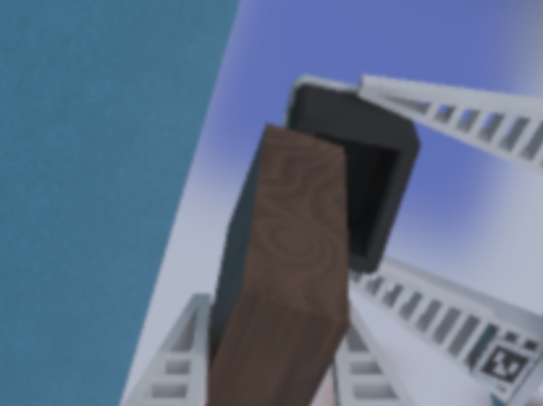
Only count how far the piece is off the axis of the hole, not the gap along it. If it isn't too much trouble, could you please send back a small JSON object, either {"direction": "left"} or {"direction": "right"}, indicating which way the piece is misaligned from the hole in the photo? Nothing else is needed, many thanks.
{"direction": "left"}

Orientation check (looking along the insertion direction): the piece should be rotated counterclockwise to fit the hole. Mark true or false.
True

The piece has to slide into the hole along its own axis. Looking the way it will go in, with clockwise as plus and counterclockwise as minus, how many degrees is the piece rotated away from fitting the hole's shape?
+6°

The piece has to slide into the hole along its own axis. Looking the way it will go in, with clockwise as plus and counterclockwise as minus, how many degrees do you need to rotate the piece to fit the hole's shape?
-6°

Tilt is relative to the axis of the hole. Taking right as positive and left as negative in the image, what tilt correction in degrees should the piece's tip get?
-3°

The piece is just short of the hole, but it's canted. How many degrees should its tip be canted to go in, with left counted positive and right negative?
+3°

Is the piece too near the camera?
Yes

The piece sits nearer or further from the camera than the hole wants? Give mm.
Nearer, 11.7 mm.

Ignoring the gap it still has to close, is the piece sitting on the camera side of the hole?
Yes

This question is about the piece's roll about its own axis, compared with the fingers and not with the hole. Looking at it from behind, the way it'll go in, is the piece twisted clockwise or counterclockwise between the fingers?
clockwise

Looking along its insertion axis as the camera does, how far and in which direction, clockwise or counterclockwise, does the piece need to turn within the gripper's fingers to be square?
It needs to turn 19° counterclockwise in the fingers.
